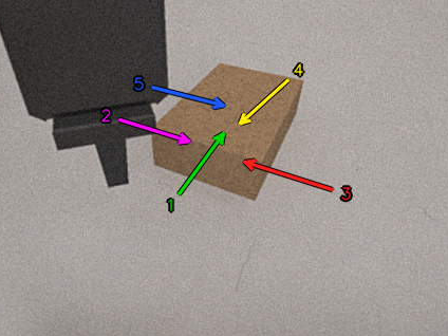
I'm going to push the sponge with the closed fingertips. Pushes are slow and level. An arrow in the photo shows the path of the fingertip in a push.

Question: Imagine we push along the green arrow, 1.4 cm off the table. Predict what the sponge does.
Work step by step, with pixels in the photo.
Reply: The push goes from (179, 193) to (223, 134).
In the photo, it goes mostly up.
The center of mass is at (234, 119).
The push's line passes through the center of mass.
Pushing up, through the center of mass, slides it with almost no turn.
Answer: It slides along with almost no turn.
